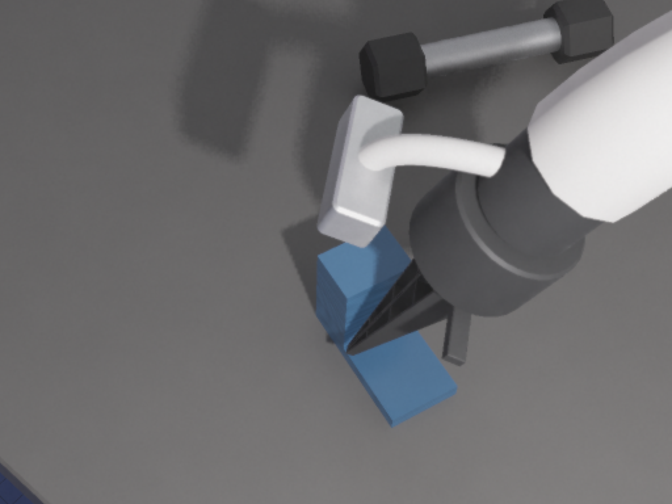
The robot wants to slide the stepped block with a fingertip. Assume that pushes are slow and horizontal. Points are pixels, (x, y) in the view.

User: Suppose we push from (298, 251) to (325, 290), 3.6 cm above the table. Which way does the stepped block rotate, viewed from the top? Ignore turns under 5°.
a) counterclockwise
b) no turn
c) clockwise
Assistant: a
